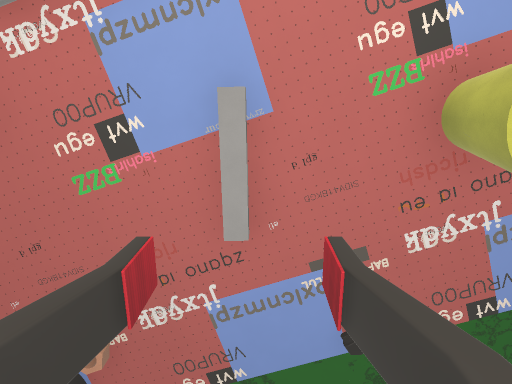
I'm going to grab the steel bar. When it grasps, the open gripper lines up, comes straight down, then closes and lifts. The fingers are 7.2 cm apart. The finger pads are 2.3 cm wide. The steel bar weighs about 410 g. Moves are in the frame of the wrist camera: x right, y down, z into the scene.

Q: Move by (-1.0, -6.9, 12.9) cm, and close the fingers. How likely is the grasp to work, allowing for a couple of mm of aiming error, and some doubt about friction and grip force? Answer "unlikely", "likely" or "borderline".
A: borderline
